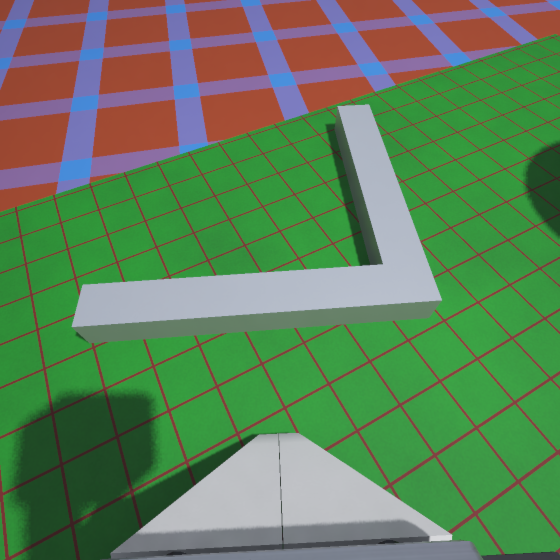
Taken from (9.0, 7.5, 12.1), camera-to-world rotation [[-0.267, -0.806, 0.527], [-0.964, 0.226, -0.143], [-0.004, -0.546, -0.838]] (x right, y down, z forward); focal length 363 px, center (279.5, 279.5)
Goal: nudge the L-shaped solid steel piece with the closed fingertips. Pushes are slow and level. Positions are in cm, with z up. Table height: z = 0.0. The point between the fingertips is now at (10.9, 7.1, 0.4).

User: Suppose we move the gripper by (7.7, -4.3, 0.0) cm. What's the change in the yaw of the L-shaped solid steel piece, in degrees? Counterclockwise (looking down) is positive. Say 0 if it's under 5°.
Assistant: 0
